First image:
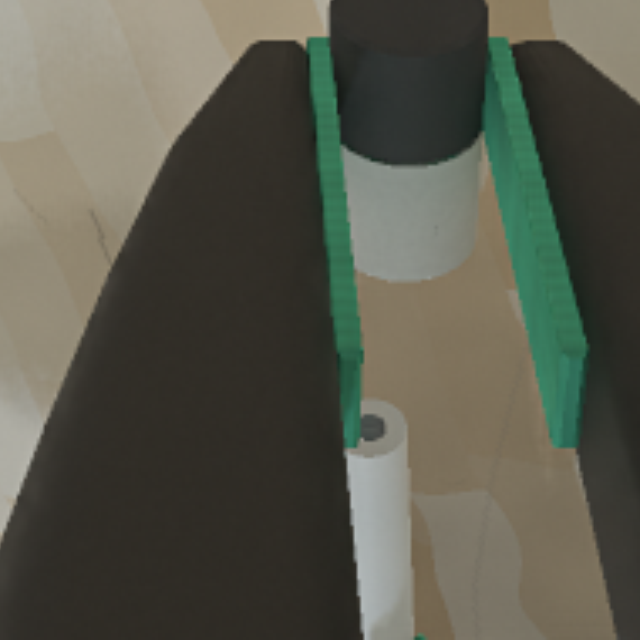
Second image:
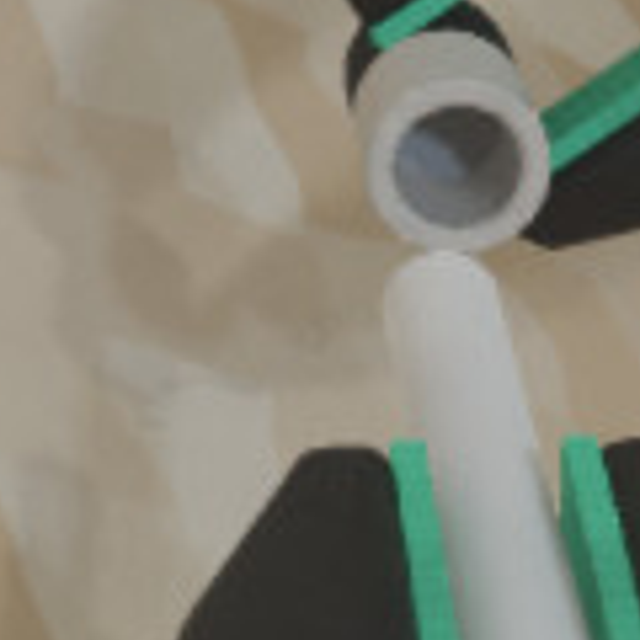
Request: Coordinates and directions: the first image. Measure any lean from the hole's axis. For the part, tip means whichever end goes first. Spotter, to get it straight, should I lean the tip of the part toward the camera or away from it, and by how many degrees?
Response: Away from the camera, 2°
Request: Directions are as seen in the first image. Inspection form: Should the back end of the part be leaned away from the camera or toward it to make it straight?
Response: The back end should be leaned 2° toward the camera.
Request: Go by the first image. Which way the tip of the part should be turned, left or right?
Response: It should be turned to the right.
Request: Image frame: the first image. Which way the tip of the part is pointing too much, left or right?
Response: It points too much to the left.
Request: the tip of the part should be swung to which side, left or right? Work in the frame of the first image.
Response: right
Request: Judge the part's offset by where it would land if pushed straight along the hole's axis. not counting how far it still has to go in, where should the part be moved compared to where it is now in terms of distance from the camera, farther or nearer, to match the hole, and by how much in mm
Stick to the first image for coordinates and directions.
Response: nearer, 2.8 mm
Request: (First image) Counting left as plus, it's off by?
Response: 2.4 mm
